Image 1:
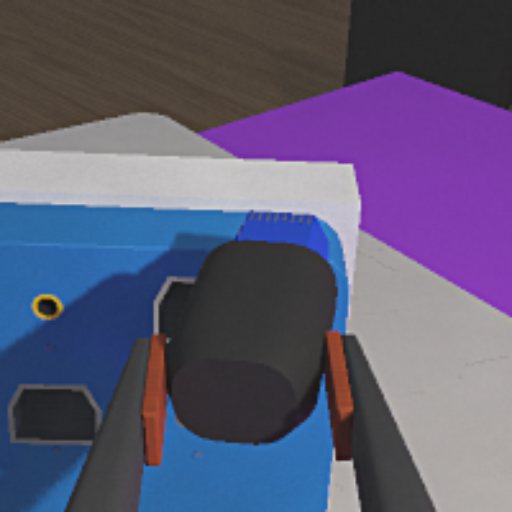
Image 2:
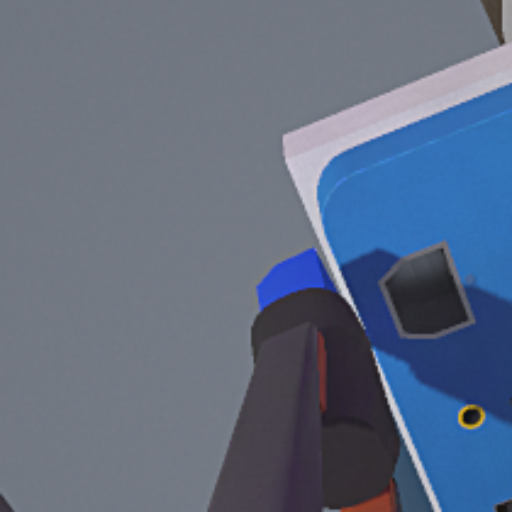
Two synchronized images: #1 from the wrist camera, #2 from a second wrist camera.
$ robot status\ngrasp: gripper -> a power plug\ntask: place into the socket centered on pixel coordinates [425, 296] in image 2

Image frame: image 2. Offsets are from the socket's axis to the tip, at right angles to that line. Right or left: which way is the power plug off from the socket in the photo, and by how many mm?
Left, 23.5 mm

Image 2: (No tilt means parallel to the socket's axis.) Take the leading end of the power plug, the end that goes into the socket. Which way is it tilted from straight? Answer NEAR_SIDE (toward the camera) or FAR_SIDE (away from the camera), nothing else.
NEAR_SIDE

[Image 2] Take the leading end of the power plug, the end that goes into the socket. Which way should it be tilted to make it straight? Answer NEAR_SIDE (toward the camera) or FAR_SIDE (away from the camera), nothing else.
FAR_SIDE

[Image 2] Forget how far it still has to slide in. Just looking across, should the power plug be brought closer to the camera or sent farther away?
farther away

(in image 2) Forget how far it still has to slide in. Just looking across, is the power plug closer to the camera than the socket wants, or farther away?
closer

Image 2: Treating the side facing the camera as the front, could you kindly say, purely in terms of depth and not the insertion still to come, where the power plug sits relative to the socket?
In front of it

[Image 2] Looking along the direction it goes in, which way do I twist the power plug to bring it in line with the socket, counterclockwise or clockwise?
Twist it 3° clockwise.

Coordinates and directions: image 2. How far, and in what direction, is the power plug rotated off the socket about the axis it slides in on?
3 degrees counterclockwise

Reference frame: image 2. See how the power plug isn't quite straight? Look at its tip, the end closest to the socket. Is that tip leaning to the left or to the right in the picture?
Left

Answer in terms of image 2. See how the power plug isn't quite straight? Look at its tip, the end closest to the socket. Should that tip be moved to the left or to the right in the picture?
Right

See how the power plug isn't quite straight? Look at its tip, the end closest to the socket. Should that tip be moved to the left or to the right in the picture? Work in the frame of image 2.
Right
